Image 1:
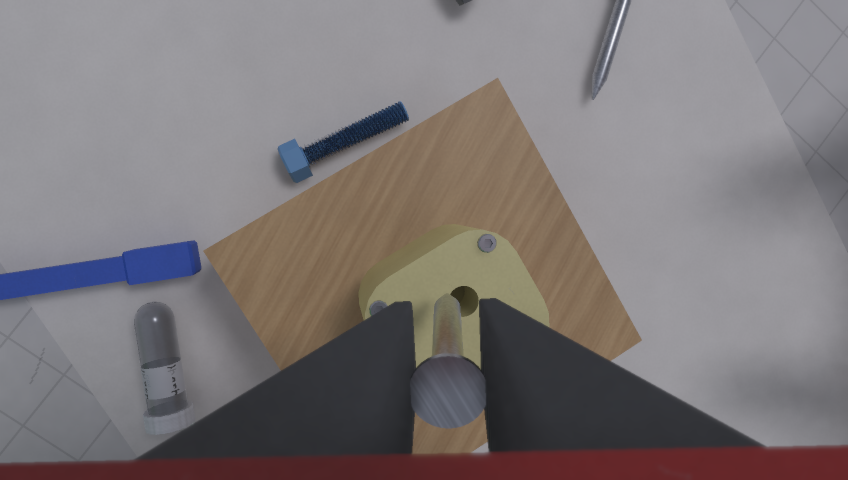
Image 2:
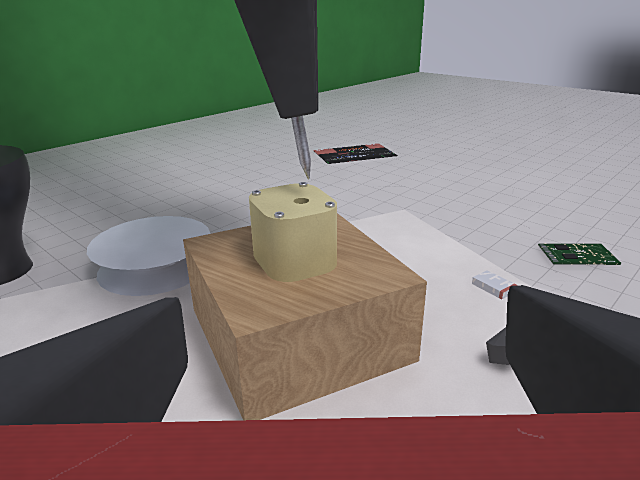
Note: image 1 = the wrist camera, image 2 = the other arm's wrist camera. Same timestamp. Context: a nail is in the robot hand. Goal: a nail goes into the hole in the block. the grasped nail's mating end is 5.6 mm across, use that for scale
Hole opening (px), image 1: (463, 301)
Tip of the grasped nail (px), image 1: (447, 294)
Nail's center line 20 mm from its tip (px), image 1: (447, 329)
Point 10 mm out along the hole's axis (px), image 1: (473, 308)
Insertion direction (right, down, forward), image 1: [-0.15, -0.06, 0.99]
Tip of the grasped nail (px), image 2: (308, 179)
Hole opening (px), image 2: (301, 200)
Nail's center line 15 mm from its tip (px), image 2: (302, 148)
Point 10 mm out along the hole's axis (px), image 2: (300, 181)
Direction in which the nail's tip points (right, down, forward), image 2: [0.18, 0.95, 0.25]
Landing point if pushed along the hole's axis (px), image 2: (309, 196)
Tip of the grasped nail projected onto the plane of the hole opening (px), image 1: (439, 288)
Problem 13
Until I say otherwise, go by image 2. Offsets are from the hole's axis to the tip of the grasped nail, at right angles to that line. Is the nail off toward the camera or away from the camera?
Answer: away from the camera
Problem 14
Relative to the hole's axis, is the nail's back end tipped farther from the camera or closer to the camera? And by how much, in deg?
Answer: 12 degrees farther
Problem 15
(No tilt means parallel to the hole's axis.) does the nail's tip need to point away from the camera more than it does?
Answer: yes
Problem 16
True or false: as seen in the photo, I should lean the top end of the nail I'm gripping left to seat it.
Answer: False
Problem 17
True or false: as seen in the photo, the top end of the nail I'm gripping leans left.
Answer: True
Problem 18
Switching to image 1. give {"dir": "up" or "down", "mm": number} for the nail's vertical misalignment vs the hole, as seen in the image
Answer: {"dir": "up", "mm": 3}
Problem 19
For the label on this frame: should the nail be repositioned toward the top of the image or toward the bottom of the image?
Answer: Bottom
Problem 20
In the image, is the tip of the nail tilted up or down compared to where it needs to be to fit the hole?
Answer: up
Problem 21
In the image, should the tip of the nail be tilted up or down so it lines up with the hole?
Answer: down
